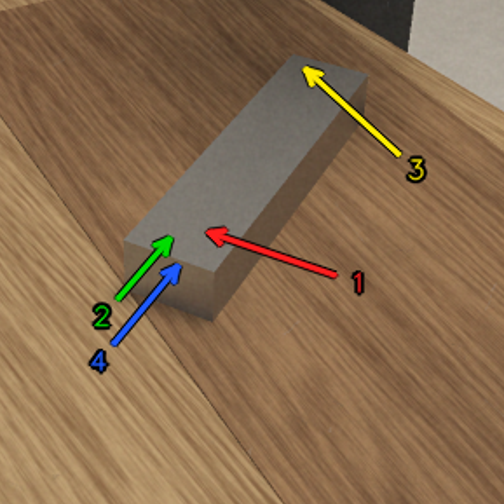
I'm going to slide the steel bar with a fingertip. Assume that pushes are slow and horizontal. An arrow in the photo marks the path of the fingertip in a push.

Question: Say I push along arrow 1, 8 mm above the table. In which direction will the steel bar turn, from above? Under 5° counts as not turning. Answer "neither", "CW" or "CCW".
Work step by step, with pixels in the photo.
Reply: The push goes from (334, 275) to (209, 232).
In the photo, it goes mostly left.
The center of mass is at (257, 172). Projected to the push's height, it's at (257, 181).
The push's line passes below the center of mass.
Pushing left, below the center of mass, turns it clockwise.
Answer: CW
